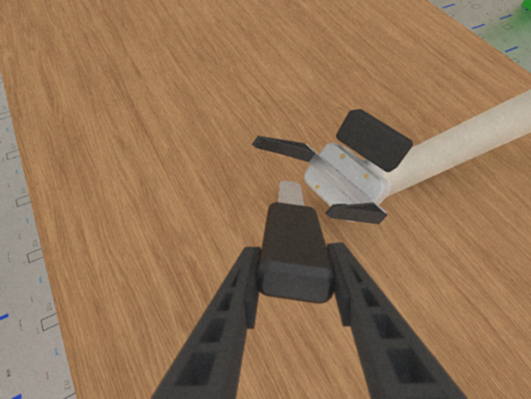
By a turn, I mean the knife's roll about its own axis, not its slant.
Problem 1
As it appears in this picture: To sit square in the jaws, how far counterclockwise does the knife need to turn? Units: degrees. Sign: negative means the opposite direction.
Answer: 12

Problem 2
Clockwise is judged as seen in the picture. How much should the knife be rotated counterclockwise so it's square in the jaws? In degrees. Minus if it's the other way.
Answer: 12

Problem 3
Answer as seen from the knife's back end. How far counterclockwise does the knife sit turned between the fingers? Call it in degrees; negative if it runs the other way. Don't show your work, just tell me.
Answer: -12
